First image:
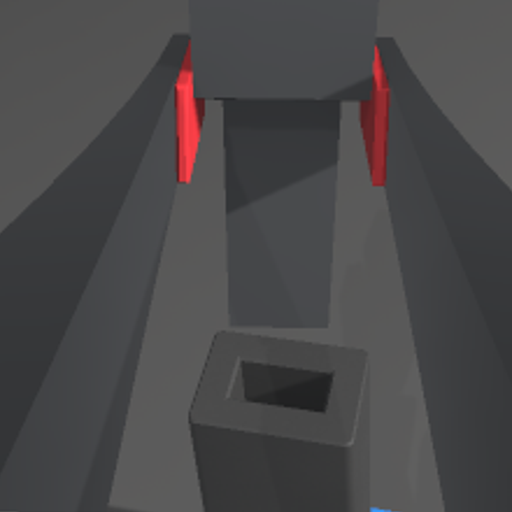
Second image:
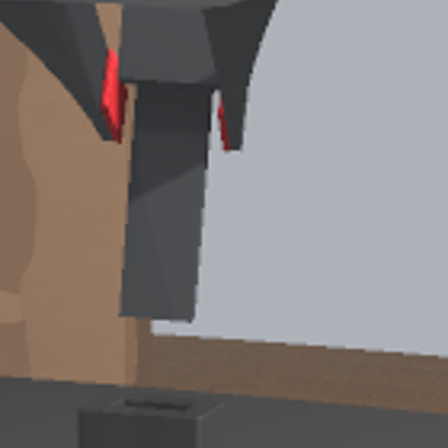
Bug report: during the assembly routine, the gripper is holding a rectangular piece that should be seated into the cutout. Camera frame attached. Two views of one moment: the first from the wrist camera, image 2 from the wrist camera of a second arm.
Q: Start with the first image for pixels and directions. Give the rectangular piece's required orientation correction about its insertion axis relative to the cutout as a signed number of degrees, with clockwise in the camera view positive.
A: 11°
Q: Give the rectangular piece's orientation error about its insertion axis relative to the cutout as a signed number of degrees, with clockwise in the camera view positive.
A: -11°
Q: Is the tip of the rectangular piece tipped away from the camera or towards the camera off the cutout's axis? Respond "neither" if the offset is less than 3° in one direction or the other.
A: neither
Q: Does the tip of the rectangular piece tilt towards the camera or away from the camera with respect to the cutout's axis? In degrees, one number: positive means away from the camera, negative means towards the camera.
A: 1
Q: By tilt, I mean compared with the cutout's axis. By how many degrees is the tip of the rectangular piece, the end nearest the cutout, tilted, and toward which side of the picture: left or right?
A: 4° to the left
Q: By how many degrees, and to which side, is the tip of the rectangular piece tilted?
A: 4° to the left
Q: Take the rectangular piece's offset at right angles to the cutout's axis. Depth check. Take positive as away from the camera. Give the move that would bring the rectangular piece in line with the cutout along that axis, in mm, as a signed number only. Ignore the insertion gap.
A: +0.7
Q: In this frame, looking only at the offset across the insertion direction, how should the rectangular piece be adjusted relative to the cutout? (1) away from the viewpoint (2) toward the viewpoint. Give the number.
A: 1
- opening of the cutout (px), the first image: (280,383)
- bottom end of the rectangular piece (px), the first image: (278,309)
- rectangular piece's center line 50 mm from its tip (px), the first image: (282,53)
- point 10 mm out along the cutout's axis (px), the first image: (277,345)
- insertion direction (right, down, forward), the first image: [0.07, 0.80, 0.59]
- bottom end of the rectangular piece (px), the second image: (157,316)
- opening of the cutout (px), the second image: (153,403)
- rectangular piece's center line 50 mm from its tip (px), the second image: (175,86)
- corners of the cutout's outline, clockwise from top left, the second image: (112,404), (124,397), (193,403), (182,410)
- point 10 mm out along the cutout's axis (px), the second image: (153,359)
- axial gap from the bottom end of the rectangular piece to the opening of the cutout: 19.5 mm
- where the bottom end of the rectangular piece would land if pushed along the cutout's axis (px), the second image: (156,404)
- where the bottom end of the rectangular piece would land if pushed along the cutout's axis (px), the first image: (285,387)
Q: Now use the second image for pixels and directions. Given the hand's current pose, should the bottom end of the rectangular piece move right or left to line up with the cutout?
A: left
